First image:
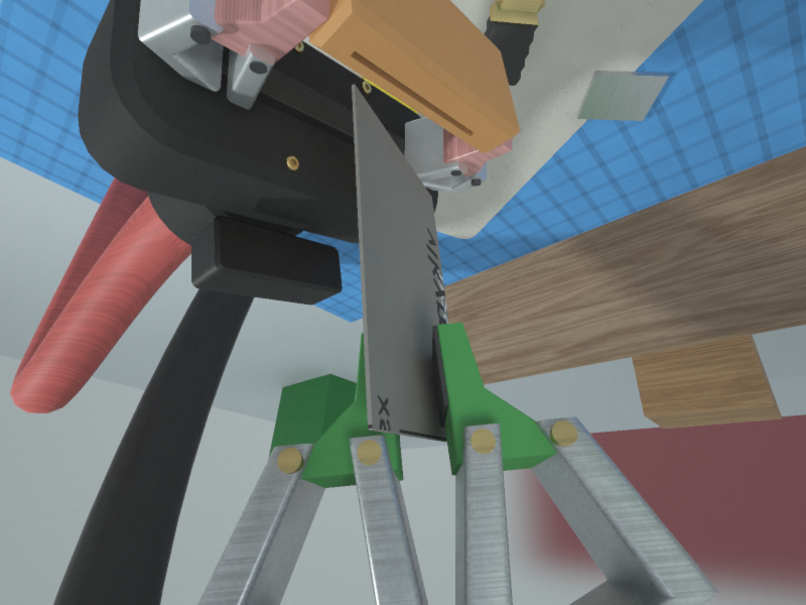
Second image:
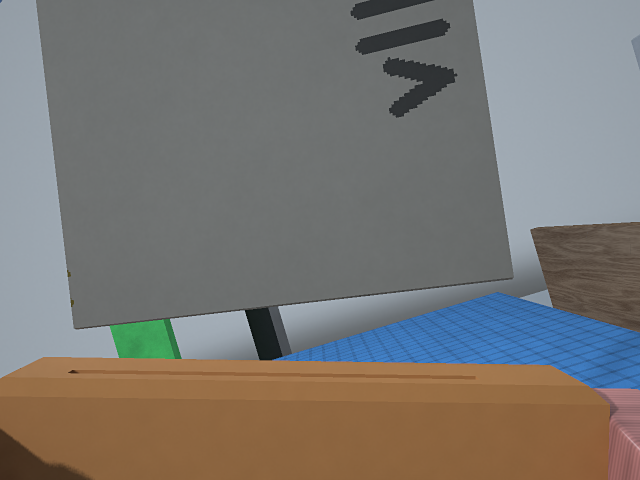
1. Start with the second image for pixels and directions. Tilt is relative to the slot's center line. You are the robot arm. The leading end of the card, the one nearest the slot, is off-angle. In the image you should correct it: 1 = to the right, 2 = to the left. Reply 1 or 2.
2
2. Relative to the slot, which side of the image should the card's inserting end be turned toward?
Left
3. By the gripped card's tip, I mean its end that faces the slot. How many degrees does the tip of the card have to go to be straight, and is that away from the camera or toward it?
4°, away from the camera
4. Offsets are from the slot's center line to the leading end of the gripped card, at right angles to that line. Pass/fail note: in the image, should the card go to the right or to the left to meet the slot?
To the right
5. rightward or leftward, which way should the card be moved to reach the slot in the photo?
rightward
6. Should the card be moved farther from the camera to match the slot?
Yes
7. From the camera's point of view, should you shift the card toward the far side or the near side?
The far side
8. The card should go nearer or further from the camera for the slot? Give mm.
Further, 11 mm.
